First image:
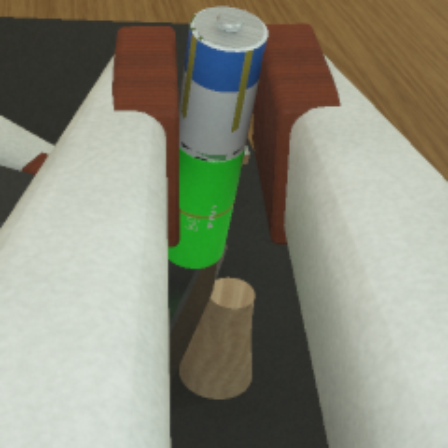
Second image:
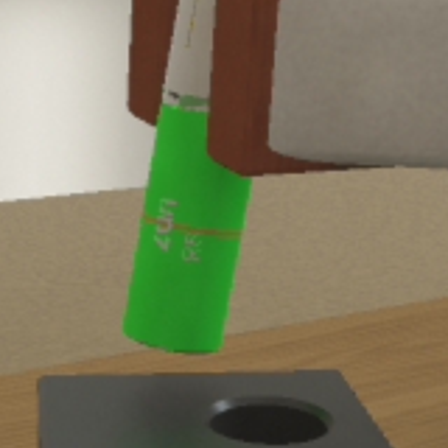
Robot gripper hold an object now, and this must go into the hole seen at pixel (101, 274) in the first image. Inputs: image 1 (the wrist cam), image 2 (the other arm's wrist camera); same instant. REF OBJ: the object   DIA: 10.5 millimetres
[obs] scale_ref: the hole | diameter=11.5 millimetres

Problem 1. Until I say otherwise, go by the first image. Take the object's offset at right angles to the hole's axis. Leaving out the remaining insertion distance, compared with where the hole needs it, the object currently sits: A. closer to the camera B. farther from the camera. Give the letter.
B
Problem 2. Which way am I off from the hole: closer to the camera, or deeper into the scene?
Deeper into the scene.
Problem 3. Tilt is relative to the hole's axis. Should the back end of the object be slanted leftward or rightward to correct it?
It should be slanted leftward.
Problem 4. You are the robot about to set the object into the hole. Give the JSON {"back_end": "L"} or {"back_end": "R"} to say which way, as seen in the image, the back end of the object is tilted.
{"back_end": "R"}
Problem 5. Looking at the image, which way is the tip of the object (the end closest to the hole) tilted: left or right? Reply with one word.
left
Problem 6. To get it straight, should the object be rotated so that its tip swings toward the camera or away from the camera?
Toward the camera
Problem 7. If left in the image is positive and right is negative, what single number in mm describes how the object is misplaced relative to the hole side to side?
-14.2 mm
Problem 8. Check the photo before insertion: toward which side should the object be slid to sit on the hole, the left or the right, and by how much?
The left, 14.2 mm
